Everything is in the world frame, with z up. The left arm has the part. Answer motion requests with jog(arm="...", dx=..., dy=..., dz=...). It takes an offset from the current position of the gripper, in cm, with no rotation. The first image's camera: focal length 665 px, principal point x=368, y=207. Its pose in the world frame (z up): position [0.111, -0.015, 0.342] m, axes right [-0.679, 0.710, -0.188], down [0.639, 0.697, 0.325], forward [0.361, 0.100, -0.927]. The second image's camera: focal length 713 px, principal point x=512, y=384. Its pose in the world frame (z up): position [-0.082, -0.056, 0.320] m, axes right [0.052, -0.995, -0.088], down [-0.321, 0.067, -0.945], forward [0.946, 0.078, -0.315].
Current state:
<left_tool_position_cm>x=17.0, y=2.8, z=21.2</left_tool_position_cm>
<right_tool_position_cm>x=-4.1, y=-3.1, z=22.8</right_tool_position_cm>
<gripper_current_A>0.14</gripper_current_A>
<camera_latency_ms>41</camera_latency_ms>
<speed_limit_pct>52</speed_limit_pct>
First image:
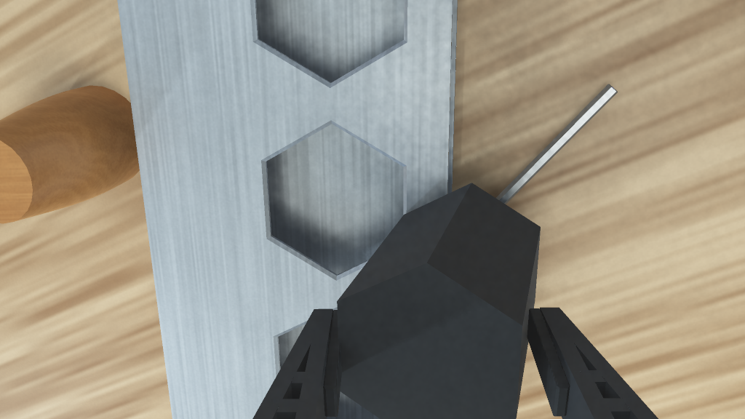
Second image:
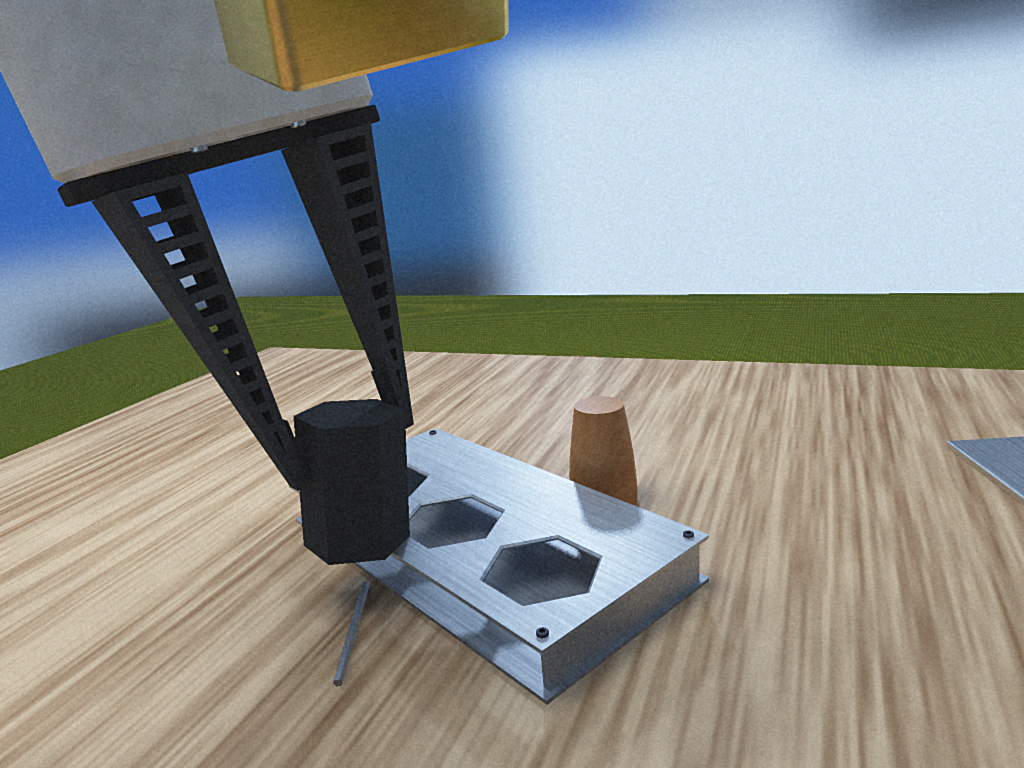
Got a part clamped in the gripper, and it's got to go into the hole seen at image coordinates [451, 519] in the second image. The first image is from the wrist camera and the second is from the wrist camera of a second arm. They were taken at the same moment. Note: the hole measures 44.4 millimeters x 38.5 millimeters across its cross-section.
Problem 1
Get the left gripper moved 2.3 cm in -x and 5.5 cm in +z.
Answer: jog(arm="left", dx=-2.3, dy=0.0, dz=5.5)
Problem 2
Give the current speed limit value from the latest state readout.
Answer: 52%
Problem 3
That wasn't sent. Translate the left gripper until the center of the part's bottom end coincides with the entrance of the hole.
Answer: jog(arm="left", dx=1.7, dy=-3.5, dz=-0.2)
